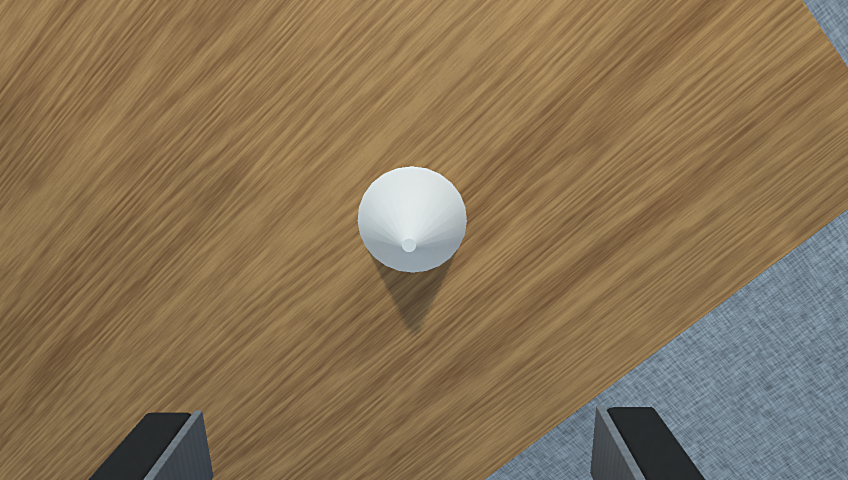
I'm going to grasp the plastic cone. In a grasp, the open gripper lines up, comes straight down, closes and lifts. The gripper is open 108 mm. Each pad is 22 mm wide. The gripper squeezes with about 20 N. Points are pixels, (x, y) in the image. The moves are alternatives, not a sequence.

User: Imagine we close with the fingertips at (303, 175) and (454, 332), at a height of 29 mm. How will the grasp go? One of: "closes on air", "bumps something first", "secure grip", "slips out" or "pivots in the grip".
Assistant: slips out

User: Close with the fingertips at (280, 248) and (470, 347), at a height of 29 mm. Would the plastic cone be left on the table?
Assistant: Yes.
